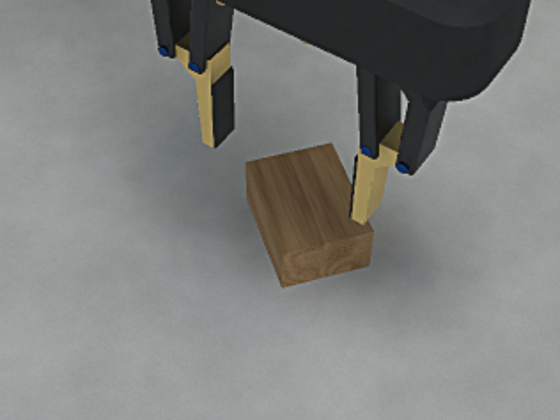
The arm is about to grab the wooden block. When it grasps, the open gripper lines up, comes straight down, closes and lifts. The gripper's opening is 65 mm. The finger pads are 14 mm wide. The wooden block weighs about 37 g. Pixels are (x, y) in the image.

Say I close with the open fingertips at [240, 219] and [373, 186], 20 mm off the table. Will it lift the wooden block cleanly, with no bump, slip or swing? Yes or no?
Yes
